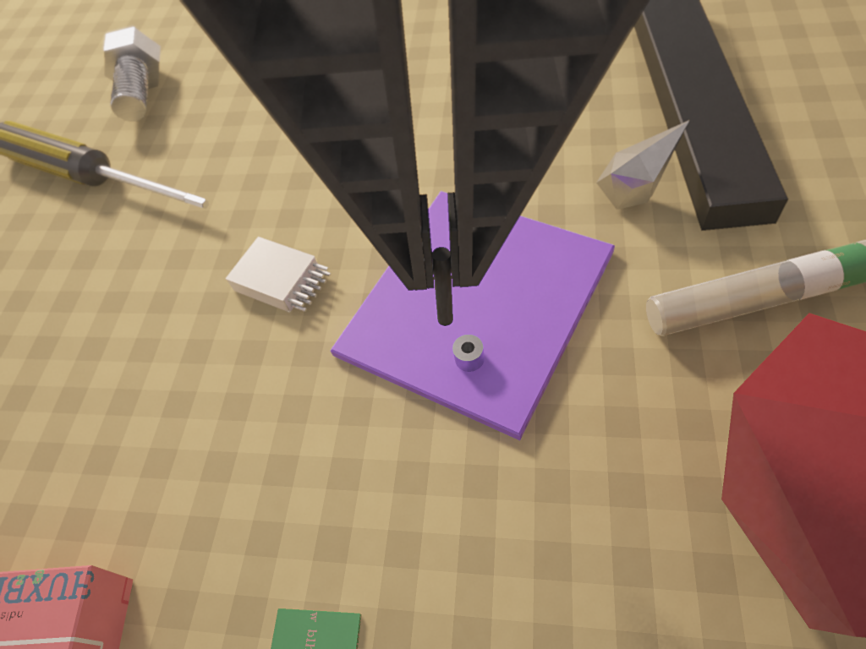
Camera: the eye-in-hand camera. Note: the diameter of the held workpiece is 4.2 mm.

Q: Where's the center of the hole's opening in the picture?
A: (467, 347)
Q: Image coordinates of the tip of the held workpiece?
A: (445, 319)
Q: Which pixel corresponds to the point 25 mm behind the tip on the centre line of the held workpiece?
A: (441, 262)
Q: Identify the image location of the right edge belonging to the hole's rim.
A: (474, 346)
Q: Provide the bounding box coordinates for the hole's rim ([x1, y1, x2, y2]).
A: [461, 341, 474, 353]
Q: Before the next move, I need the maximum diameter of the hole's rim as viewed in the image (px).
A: 14 px
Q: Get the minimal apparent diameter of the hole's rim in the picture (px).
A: 12 px
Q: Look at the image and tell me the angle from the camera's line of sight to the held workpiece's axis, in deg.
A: 32 degrees
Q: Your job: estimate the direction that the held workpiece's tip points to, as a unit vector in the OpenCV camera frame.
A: [0.06, 0.52, 0.85]
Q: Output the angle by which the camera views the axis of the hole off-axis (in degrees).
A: 30 degrees
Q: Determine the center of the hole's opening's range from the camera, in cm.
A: 20.1 cm
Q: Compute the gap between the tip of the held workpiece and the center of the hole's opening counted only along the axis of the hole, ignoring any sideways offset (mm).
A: 35.5 mm
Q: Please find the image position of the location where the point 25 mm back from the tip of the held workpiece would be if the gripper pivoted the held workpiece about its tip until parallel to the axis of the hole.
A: (433, 261)
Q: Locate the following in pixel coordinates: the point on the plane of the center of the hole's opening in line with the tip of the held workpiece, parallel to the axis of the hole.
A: (457, 379)
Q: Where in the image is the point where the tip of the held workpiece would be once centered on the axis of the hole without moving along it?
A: (457, 283)
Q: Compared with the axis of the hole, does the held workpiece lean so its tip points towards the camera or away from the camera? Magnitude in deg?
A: away, 1 degree
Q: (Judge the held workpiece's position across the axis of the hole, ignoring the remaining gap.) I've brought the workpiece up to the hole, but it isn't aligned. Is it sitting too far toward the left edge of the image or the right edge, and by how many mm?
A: The left edge, 5.0 mm
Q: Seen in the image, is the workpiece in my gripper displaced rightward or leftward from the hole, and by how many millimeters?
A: Leftward, 5.0 mm
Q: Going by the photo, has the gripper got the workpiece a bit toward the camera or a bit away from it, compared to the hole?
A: A bit toward the camera, 10.9 mm.
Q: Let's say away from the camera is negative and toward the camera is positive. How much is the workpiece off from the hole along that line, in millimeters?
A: +10.9 mm
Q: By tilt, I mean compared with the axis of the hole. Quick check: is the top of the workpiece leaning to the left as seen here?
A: No.
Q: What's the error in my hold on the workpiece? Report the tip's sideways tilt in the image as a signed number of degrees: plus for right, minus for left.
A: -4°
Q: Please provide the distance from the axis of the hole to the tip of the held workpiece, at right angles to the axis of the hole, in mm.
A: 12.0 mm
